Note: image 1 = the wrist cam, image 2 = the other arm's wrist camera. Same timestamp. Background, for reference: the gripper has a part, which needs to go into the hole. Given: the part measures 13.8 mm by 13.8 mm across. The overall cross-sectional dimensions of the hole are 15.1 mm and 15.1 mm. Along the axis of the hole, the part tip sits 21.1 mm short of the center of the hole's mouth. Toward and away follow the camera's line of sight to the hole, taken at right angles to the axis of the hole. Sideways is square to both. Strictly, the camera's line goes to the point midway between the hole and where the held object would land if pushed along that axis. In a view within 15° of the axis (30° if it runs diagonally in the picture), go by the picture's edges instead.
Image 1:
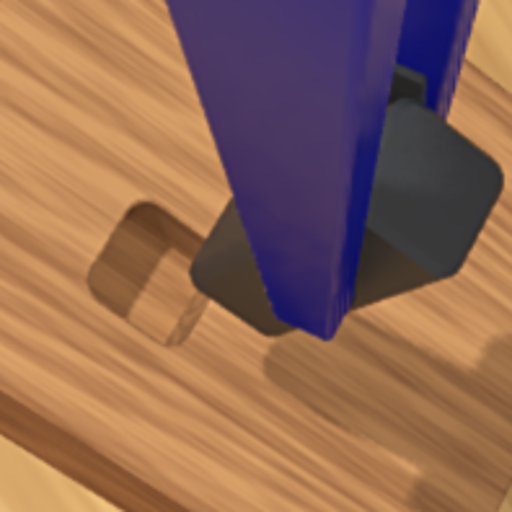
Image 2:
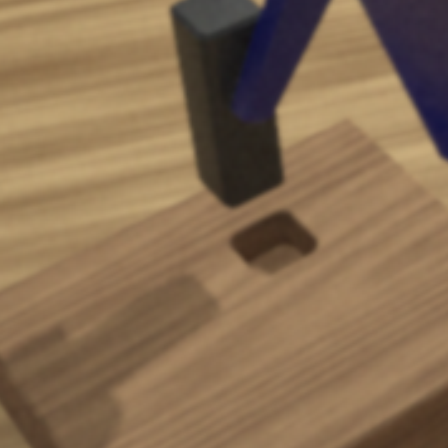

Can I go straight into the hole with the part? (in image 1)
Not yet. Move the part 4 mm toward the top of the picture and 3 mm nearer to the camera. Then push it straight in.
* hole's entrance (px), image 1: [160, 272]
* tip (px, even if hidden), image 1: [255, 265]
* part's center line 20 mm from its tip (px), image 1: [326, 233]
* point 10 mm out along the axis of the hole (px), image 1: [187, 258]
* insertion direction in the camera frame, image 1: [-0.43, 0.14, 0.89]
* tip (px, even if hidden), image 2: [242, 180]
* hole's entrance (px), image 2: [273, 242]
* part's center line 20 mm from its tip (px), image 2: [231, 105]
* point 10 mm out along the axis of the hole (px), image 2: [268, 208]
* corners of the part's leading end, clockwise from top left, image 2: [200, 177], [251, 152], [283, 184], [231, 210]
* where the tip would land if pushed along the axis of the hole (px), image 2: [252, 253]
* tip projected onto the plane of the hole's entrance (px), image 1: [193, 294]
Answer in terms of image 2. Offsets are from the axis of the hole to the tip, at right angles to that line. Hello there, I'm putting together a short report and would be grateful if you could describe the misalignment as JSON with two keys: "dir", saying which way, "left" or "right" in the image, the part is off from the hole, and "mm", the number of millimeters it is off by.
{"dir": "left", "mm": 5}
